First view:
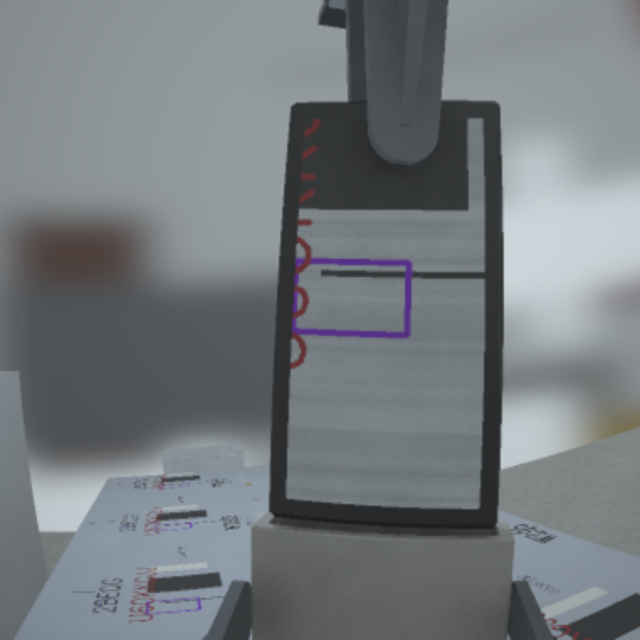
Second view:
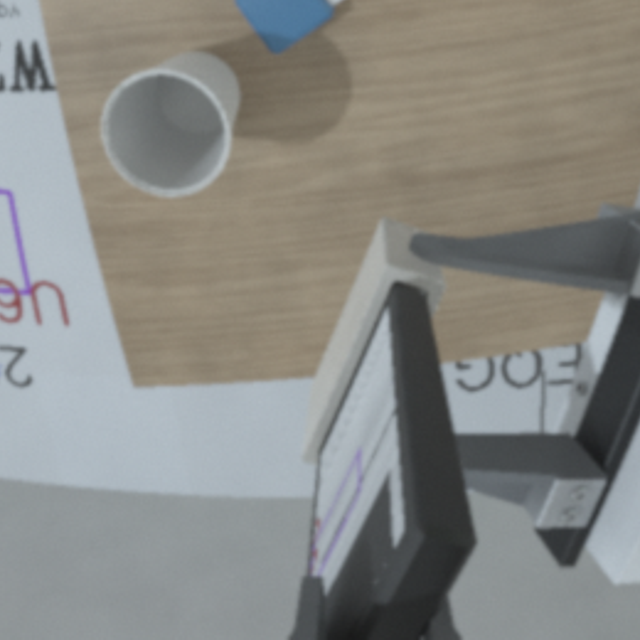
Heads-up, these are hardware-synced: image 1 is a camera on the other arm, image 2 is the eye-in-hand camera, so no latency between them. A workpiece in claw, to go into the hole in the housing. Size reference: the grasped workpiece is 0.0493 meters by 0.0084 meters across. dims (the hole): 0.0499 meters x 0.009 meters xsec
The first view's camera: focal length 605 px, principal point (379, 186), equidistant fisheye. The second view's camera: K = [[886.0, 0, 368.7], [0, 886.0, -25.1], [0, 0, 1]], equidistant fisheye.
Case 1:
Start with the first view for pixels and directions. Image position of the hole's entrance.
(383, 528)
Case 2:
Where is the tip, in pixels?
(382, 522)
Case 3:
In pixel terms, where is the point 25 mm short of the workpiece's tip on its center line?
(386, 413)
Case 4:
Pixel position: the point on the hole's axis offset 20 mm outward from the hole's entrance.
(385, 441)
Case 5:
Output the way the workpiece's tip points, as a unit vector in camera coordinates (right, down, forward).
[-0.03, 0.96, -0.27]
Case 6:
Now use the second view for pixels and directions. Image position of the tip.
(371, 380)
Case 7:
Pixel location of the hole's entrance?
(371, 377)
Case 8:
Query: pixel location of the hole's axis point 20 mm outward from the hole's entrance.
(372, 417)
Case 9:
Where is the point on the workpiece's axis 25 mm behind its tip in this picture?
(372, 431)
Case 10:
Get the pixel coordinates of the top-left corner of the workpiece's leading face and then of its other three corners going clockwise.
(397, 288), (421, 297), (346, 464), (323, 456)
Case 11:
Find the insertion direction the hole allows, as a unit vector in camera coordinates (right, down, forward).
[-0.01, 0.01, 1.00]
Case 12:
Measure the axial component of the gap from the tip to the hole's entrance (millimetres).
1.3
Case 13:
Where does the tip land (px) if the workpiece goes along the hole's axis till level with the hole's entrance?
(371, 378)
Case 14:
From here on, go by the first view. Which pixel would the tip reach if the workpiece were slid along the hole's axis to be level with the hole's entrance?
(382, 527)
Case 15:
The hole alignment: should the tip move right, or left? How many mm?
0.2 mm right
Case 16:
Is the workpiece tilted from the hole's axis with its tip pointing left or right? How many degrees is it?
0°
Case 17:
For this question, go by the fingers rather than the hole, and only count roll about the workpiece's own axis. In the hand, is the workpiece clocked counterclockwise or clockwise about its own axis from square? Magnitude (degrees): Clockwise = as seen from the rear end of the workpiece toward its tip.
22° clockwise
